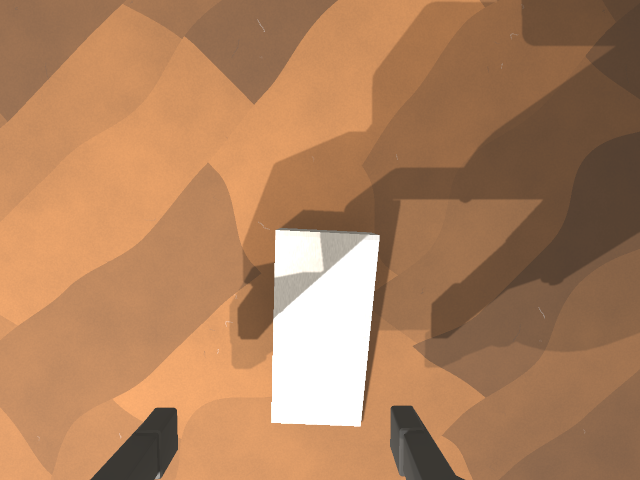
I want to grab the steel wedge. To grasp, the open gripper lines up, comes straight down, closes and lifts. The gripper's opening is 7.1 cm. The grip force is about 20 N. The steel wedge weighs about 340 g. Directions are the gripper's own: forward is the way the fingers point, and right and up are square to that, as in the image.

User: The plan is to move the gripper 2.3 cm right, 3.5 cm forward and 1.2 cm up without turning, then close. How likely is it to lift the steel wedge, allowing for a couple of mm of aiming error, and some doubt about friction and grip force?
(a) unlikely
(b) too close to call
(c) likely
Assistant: c

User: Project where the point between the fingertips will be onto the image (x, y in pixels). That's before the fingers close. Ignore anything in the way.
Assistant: (344, 354)

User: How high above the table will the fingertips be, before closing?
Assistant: 0.8 cm

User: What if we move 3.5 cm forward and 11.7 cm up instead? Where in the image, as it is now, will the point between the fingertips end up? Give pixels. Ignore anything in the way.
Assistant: (288, 100)

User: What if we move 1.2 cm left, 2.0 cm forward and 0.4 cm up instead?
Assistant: (256, 390)

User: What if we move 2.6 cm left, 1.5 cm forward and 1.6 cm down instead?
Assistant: (217, 448)

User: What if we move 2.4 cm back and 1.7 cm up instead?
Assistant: (277, 414)

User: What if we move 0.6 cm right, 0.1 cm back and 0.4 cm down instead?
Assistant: (301, 441)
